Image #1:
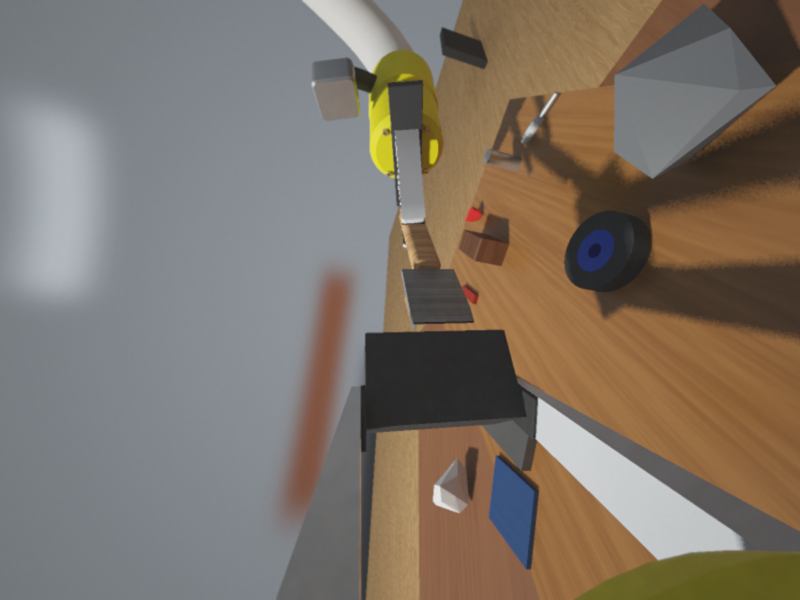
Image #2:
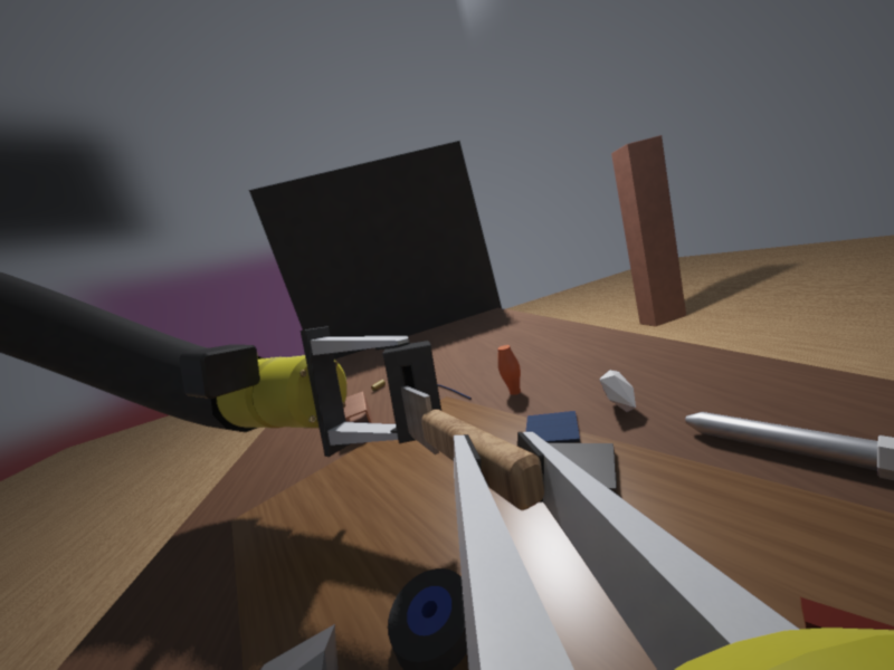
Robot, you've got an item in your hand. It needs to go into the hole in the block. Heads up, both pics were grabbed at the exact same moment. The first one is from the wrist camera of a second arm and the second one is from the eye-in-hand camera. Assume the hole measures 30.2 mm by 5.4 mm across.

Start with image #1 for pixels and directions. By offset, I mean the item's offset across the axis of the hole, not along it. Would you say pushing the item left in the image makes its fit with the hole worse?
No
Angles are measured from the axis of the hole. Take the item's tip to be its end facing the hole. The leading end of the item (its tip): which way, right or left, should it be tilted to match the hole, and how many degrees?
Left, 6°
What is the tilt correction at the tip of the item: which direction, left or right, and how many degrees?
Left, 6°
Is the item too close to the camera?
Yes.
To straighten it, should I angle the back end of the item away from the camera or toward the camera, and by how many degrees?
Toward the camera, 19 degrees
